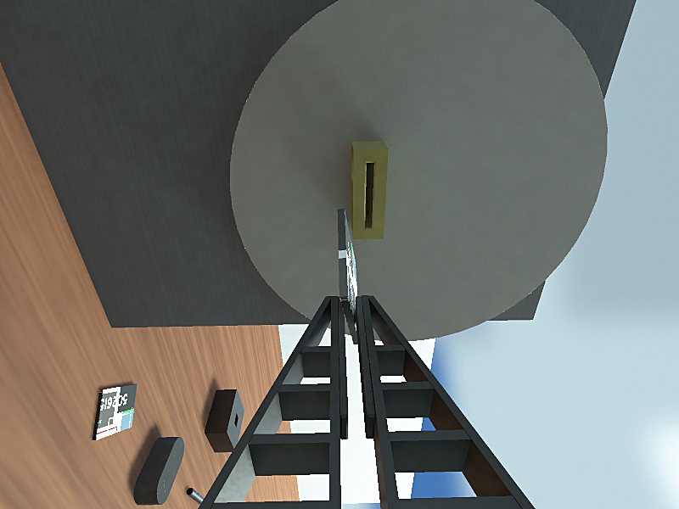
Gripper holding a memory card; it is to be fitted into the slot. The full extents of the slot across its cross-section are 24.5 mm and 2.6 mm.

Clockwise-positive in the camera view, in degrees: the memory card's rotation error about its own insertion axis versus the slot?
-9°

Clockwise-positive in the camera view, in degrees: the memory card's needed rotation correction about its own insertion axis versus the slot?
9°

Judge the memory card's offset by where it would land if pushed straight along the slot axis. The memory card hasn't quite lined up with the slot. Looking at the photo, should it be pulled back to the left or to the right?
It should be pulled back to the right.

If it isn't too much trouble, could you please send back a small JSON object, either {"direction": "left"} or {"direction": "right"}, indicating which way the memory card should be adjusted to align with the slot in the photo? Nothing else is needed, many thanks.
{"direction": "right"}

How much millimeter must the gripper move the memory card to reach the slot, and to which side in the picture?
10 mm to the right

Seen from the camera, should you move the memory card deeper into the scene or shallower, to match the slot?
Shallower

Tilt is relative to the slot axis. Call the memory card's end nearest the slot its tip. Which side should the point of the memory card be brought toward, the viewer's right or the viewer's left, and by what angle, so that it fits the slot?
The viewer's left, 3°

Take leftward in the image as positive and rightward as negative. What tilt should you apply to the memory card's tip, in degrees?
3°

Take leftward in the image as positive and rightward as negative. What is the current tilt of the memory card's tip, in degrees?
-3°

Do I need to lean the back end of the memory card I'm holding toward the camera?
Yes.

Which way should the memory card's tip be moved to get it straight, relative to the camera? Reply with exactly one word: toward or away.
away

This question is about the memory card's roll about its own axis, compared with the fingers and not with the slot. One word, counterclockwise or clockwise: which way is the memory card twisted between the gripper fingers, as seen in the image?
counterclockwise

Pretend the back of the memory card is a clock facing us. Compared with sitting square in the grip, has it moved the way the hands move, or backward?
It has moved backward, 9°.
